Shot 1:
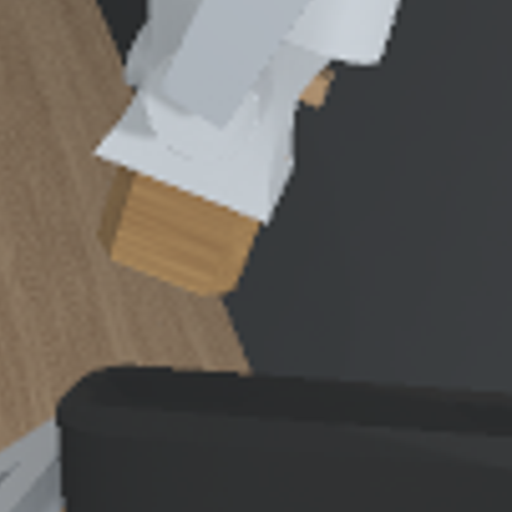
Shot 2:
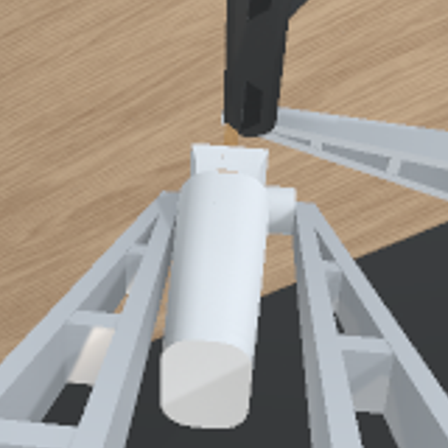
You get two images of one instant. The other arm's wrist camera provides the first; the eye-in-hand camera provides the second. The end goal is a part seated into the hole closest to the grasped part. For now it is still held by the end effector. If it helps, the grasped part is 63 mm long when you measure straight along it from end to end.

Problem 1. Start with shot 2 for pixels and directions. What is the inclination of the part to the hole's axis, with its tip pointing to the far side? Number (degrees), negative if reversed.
19.7

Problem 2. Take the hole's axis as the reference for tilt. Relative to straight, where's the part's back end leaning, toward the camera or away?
It's leaning toward the camera.

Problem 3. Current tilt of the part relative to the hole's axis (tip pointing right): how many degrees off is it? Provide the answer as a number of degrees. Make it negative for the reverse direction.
-1.5

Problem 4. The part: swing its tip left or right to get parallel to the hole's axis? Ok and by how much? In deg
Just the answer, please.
1.5° right

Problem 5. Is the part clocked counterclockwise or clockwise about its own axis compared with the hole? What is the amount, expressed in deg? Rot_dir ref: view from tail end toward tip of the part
0.0°

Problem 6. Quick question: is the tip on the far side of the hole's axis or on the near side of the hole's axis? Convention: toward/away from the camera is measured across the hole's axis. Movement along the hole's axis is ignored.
far side

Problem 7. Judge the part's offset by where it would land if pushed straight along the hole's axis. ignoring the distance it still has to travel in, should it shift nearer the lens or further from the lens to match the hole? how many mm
nearer the lens, 3.2 mm

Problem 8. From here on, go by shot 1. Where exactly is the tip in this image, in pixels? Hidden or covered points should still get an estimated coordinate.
[160, 271]

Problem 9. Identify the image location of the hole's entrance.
[186, 390]

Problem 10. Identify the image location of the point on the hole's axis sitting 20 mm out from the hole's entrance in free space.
[182, 191]

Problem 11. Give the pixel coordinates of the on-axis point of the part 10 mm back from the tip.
[193, 180]

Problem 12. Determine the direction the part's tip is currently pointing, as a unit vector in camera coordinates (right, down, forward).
[-0.37, 0.82, 0.43]

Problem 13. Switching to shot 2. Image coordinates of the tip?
[230, 149]

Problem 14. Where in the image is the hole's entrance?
[251, 107]

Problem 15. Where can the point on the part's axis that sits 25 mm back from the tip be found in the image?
[223, 217]

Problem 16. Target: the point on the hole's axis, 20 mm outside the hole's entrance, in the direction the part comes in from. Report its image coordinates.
[242, 175]

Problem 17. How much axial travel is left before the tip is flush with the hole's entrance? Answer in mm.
10.8 mm

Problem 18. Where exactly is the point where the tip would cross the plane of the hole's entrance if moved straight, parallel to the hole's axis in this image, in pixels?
[236, 114]

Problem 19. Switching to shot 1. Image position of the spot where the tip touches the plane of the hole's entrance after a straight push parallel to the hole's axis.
[163, 372]

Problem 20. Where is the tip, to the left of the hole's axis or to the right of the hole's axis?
left
